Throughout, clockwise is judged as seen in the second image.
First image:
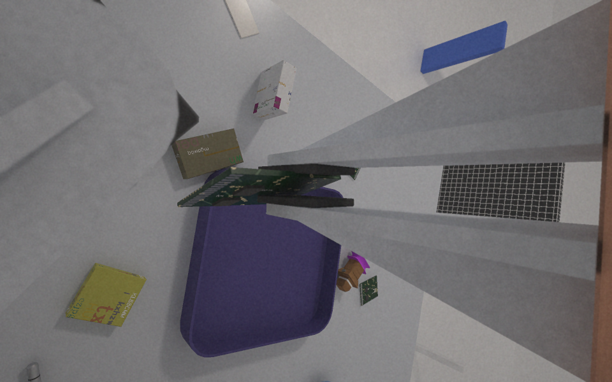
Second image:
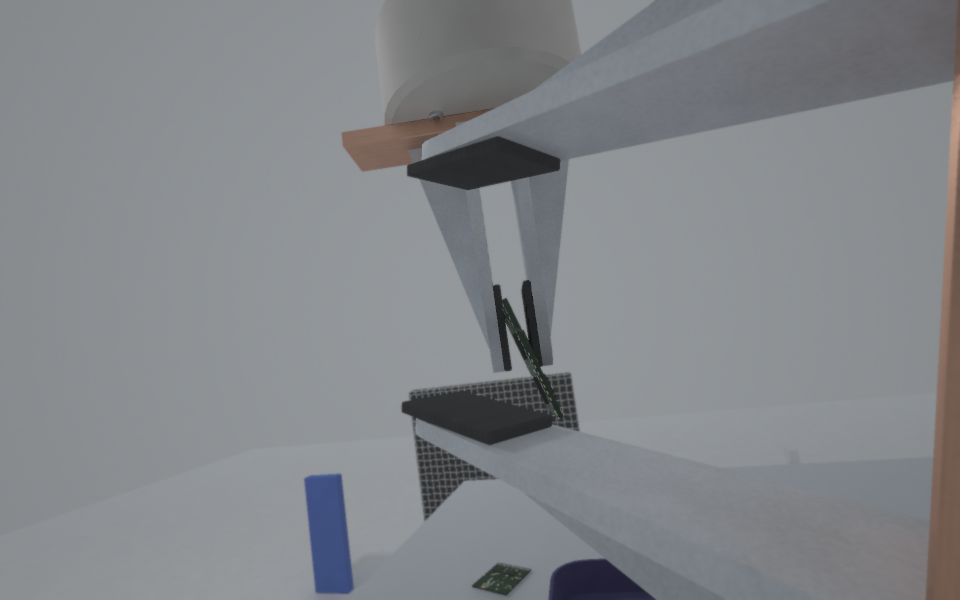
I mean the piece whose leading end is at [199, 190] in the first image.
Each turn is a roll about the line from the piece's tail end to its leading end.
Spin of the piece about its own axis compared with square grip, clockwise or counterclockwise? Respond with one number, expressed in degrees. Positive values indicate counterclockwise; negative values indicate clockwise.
17

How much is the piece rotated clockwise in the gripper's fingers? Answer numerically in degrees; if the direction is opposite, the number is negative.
-17
